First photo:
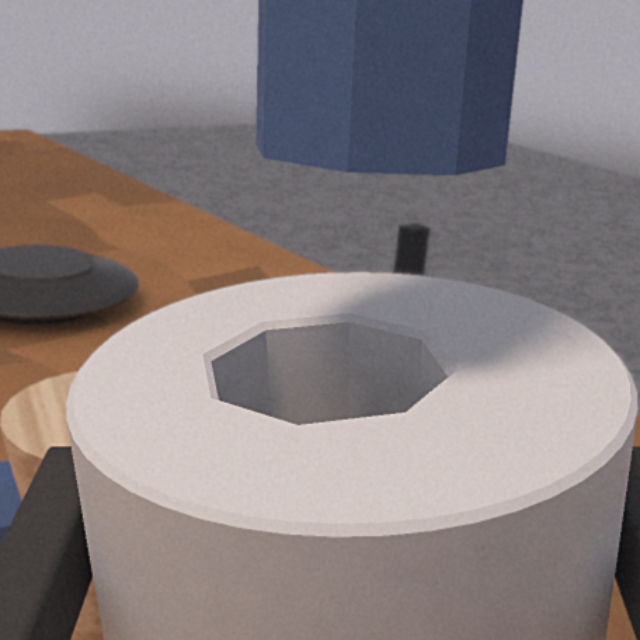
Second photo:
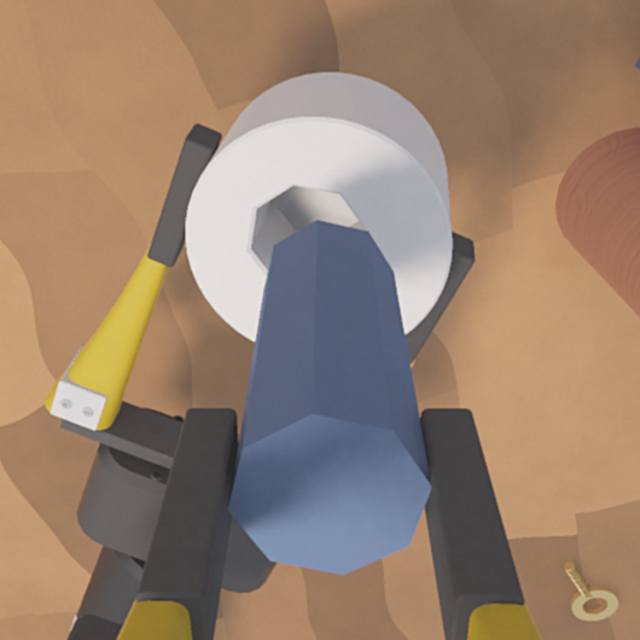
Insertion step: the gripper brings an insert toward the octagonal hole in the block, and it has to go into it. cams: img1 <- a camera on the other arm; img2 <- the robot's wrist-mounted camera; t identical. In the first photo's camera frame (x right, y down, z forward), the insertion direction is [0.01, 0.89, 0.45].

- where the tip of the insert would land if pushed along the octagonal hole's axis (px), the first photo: (377, 345)
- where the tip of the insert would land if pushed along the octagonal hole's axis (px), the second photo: (337, 235)
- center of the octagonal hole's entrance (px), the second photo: (306, 241)
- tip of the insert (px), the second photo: (328, 281)
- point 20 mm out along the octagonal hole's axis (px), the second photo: (297, 275)
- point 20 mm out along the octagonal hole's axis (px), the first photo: (323, 219)
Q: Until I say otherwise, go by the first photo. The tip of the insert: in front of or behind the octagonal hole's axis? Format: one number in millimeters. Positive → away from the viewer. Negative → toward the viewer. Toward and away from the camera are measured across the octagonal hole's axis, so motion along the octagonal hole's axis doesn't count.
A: 5.3
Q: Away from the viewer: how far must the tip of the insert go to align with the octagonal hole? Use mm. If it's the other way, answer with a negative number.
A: -5.3
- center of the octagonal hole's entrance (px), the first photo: (326, 362)
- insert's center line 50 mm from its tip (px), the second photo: (328, 391)
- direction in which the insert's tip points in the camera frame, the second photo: [0.03, -0.47, 0.88]
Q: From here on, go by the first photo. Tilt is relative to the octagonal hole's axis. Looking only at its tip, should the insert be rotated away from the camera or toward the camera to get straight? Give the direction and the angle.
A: Away from the camera, 5°
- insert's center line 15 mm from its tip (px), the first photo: (385, 29)
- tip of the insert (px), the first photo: (377, 154)
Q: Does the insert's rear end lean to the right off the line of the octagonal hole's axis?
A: yes
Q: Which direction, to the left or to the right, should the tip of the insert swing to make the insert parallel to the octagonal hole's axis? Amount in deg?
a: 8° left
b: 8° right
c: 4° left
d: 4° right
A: d
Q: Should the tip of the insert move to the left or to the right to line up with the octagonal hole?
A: left
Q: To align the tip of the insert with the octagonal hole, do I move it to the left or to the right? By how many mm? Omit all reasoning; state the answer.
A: left, 7.0 mm
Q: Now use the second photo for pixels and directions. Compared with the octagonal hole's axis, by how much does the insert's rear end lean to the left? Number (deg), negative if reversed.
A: -5
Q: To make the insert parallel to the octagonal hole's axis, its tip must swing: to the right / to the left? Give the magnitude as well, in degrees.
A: right, 5°
